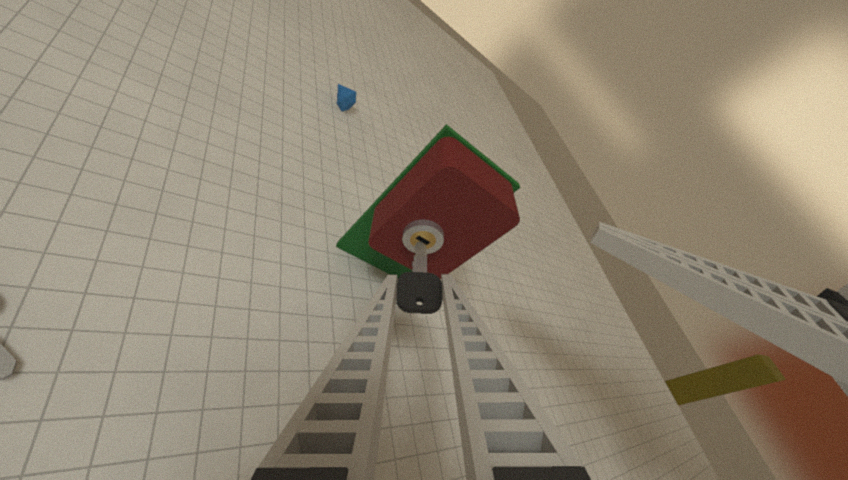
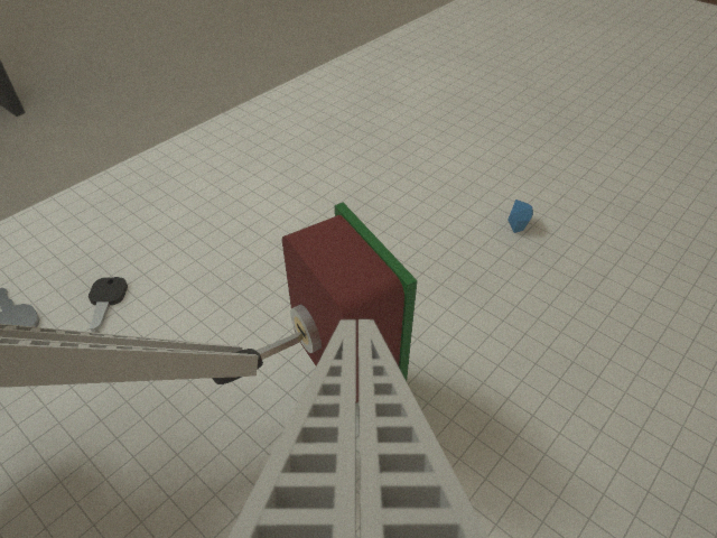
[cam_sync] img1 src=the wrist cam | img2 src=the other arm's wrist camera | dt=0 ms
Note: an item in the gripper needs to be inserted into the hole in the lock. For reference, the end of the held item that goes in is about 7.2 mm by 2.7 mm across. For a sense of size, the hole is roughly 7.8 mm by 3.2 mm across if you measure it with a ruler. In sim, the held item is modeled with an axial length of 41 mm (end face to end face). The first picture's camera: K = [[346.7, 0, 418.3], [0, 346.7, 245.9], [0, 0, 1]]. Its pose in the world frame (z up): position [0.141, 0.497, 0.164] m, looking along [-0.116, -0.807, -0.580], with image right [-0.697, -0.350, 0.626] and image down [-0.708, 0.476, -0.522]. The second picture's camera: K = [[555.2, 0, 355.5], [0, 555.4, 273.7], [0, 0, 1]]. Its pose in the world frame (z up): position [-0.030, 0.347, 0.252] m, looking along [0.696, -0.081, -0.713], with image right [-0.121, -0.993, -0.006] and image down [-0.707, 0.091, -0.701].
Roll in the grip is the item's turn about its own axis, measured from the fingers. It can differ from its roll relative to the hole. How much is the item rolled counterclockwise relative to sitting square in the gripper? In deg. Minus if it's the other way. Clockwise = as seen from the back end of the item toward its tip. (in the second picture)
-5
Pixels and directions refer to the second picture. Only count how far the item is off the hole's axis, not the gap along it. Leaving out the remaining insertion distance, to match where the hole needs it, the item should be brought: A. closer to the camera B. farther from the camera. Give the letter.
A
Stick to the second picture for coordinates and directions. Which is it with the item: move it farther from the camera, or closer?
Move it closer to the camera, 2 mm.
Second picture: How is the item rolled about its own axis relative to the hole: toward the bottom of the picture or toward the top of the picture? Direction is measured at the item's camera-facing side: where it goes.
Up
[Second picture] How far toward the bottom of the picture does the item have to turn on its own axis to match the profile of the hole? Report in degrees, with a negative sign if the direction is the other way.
34
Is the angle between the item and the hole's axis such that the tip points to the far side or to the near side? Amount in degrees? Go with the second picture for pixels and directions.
2 degrees to the far side
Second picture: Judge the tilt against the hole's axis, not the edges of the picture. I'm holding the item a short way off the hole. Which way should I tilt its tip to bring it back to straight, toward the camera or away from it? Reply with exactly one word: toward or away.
toward
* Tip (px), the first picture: (419, 243)
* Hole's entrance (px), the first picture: (422, 240)
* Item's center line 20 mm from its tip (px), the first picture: (419, 273)
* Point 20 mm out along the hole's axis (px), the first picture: (421, 270)
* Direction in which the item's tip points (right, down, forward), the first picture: [0.00, -0.72, 0.70]
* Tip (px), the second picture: (301, 335)
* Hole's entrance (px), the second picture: (301, 330)
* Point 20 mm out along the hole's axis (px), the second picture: (258, 350)
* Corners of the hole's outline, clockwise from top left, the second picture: (296, 322), (305, 334), (305, 339), (297, 327)
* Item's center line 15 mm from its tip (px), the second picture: (269, 349)
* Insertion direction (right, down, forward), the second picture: [0.86, -0.37, 0.36]
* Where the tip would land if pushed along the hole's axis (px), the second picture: (301, 335)
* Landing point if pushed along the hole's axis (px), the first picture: (419, 243)
